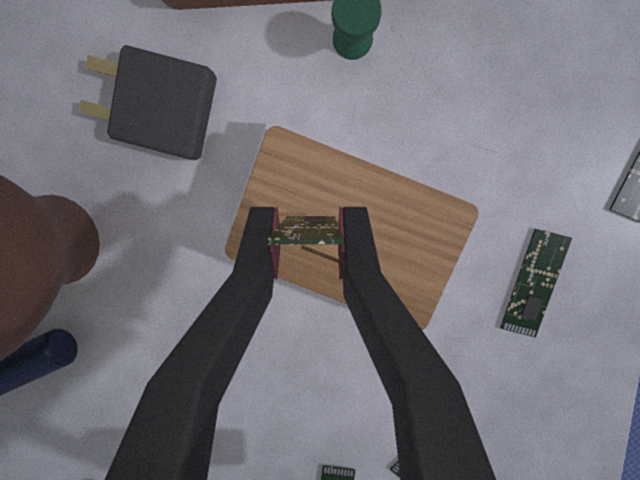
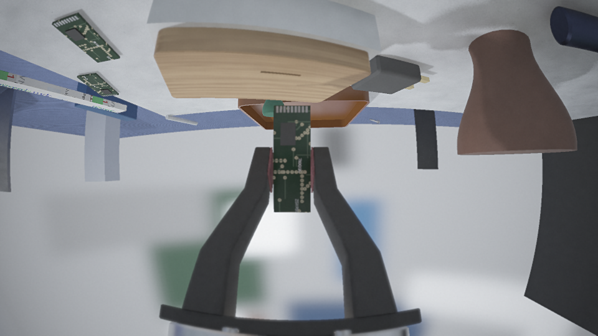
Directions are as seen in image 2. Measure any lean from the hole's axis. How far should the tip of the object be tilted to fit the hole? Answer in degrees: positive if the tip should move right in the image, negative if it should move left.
-2.0°
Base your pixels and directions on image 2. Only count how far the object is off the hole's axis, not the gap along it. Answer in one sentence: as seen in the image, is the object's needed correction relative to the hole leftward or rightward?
Its needed correction is leftward.
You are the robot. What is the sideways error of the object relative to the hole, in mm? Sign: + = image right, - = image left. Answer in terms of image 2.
+5 mm
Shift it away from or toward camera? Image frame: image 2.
Toward
